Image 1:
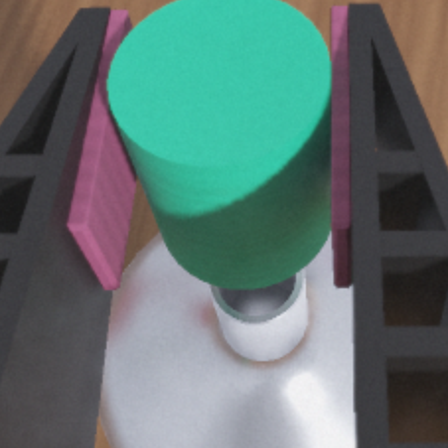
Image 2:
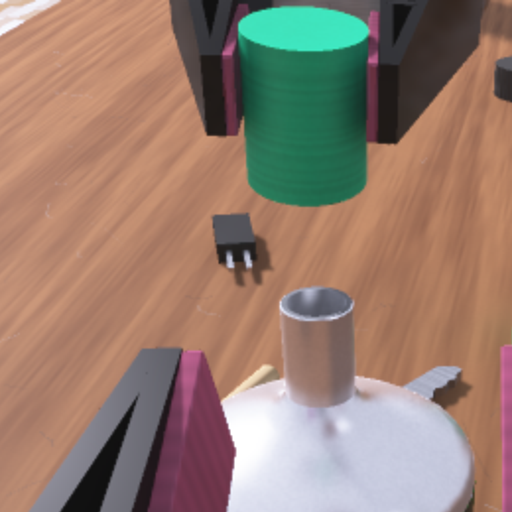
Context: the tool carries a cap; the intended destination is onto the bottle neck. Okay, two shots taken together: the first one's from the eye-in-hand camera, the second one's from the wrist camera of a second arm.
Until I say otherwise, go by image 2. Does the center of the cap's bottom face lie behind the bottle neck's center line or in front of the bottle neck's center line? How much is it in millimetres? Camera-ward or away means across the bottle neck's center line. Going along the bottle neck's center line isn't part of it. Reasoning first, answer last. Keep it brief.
Image 2: leading end at [307, 180], bottle neck at [316, 302]
Image 1: leading end at [247, 208], bottle neck at [256, 276]
Let g be the gap along the axis, d the offset away from image 2's camera, and s the offset to the right in image 2
s ≈ -0.5 mm
In image 2 it looks 19.1 mm out along the axis: 0.89 g + 0.45 d = 19.1
In image 1 it looks 7.1 mm out along the axis: 0.35 g - 0.93 d + 0.14 s = 7.1
Solving: g = 21.3 mm, d = 0.3 mm
Final answer: 0.3 mm behind
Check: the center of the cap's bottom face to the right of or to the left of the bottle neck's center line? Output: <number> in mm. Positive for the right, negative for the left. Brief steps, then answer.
Leading end at [307, 180], bottle neck at [316, 302]
Gap along the axis ≈ 21.3 mm
Pushed straight on, it lands at [313, 301]
Its miss has a component of 2.9 px to the left
Scale that way ≈ 5.98 px/mm
Offset = 2.9 / 5.98 = 0.5 mm
Final answer: -0.5
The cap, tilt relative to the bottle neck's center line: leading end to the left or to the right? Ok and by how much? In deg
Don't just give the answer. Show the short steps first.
Leading end at [307, 180]
20 mm back along its center line: [304, 52]
If it were straight, that would be at [301, 48]
The difference has a component of 3.3 px to the right
At about 6.89 px/mm, that's 3.3 / 6.89 = 0.5 mm
Its upper end leans asin(0.5 / 20) = 1° that way, so its leading end points to the left
Final answer: 1° left
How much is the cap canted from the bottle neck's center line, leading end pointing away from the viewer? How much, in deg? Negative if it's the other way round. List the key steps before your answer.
If it were straight, the cap would be seen about 69° from end-on
It's seen about 64° from end-on
Its upper end leans 69 - 64 = 5° toward the viewer, so its leading end points away from the viewer
Final answer: +5
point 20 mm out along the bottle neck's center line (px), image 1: [244, 211]
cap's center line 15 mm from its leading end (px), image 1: [231, 128]
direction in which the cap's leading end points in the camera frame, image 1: [0.03, 0.59, 0.81]
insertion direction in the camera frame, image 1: [0.00, 0.52, 0.85]
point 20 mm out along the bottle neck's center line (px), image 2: [311, 188]
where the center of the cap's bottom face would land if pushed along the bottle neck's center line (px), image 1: [260, 278]
